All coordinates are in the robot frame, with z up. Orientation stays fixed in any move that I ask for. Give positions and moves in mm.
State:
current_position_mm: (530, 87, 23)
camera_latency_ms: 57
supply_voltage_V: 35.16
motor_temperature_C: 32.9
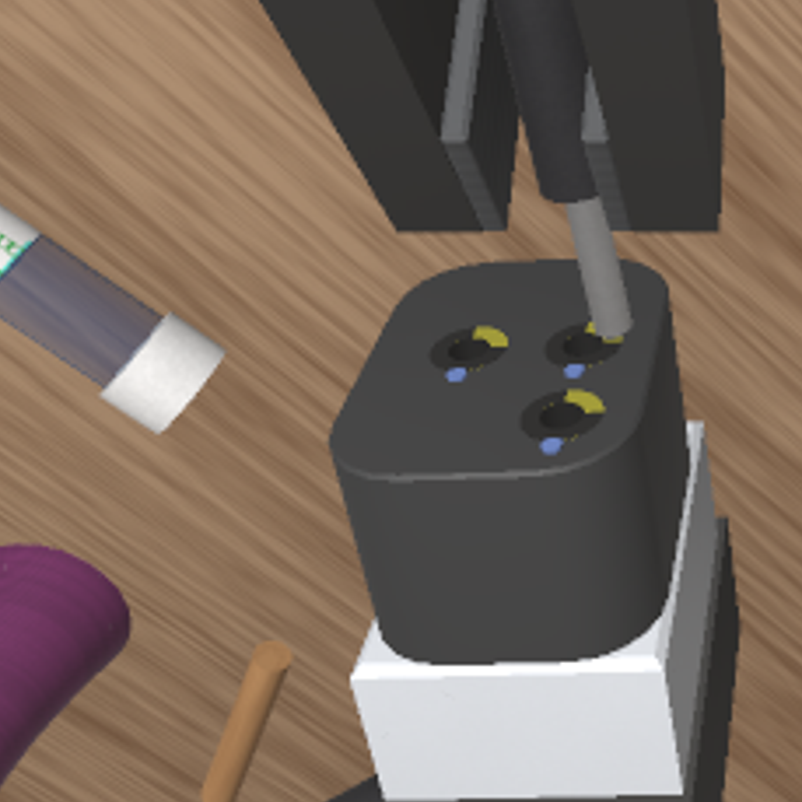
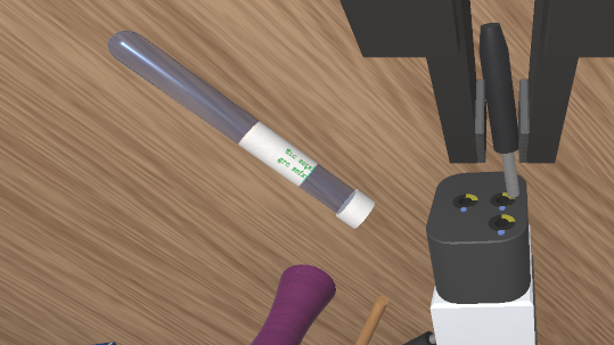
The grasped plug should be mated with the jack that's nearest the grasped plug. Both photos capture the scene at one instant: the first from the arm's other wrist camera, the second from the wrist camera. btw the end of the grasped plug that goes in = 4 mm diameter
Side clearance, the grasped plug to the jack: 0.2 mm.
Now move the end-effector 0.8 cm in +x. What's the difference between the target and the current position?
(8, 0, 0)
